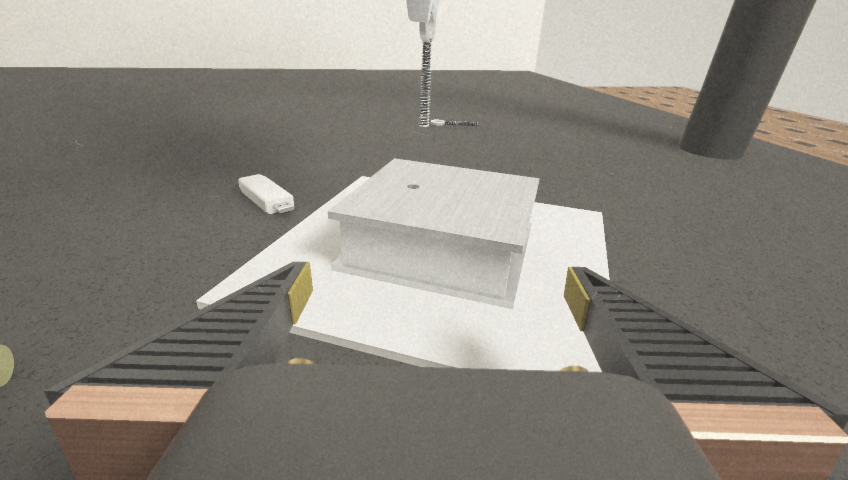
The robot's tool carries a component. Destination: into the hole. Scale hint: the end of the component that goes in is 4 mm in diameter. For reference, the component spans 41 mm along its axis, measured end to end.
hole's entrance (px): (413, 186)
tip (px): (424, 125)
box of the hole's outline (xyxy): [407, 184, 419, 188]
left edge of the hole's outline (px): (407, 186)
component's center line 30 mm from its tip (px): (427, 39)
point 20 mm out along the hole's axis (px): (414, 137)
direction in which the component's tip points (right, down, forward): [-0.03, 0.90, 0.43]
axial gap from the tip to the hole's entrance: 24.6 mm
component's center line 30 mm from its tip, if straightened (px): (427, 39)
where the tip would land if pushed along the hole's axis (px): (421, 186)
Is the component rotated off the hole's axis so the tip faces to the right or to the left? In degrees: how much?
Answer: 0°
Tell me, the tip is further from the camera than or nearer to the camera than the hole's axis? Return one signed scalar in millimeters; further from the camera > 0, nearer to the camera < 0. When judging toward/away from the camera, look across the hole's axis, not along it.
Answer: +0.3
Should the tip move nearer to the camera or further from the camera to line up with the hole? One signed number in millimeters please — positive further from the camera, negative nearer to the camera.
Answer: -0.3
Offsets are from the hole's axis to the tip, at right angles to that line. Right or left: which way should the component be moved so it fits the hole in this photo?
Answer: left
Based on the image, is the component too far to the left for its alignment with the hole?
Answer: No
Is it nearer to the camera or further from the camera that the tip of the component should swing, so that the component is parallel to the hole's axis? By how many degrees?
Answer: further, 3°
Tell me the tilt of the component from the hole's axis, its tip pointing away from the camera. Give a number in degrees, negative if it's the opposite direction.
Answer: -3
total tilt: 3°
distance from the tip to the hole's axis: 3.4 mm
